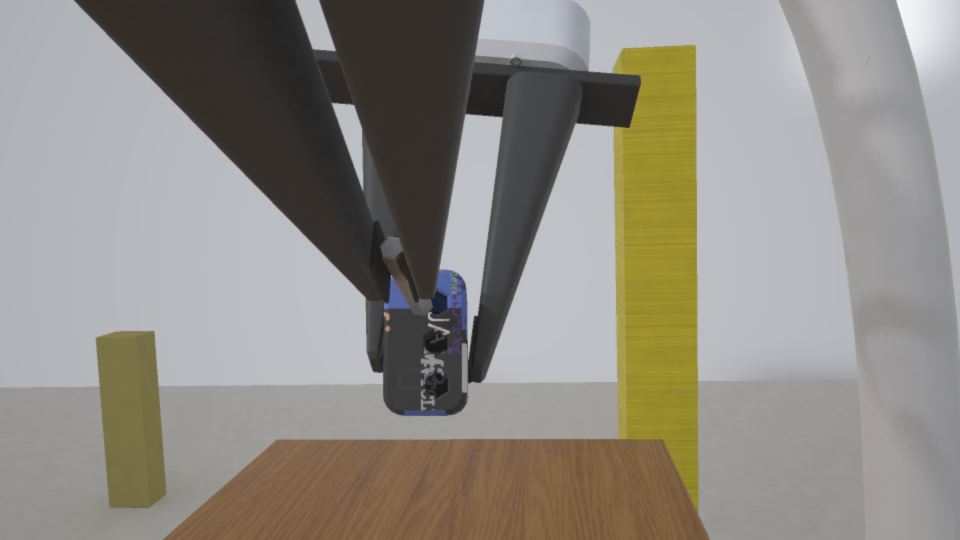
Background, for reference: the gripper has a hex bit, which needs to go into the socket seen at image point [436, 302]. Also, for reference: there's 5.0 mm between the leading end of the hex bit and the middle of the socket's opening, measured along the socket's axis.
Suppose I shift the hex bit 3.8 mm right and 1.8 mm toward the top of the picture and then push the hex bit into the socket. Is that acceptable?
No. Swing the hex bit's rear end 7° right and 13° toward the bottom of the picture, pivoting on its leading end. Twist it 17° clockwise, as seen from its rear end. Then make that move, and push it straight in.

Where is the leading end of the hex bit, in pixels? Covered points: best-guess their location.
x=421, y=305

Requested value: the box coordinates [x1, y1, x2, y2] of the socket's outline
[425, 290, 447, 314]

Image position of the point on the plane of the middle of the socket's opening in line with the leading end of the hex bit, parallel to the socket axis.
x=423, y=308

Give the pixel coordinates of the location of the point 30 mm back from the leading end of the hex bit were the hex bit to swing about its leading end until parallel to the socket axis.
x=412, y=286

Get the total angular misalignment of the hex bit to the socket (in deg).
15°
